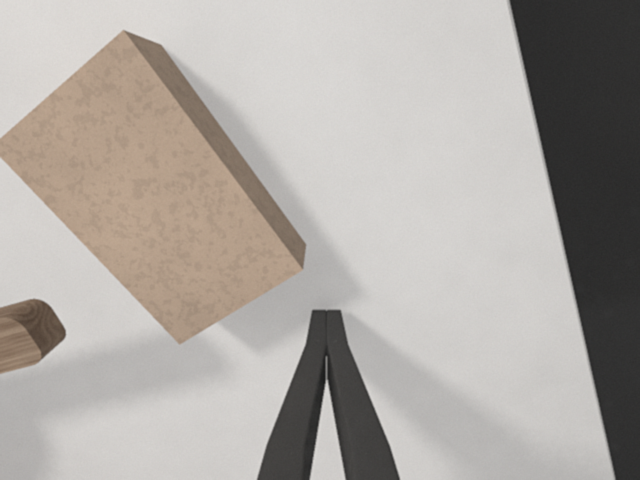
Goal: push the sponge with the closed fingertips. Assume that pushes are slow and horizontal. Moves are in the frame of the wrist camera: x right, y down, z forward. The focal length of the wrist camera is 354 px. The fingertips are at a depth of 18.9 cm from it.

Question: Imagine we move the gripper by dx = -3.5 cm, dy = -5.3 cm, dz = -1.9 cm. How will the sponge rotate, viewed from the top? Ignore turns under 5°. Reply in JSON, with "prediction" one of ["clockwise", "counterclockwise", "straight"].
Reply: {"prediction": "counterclockwise"}
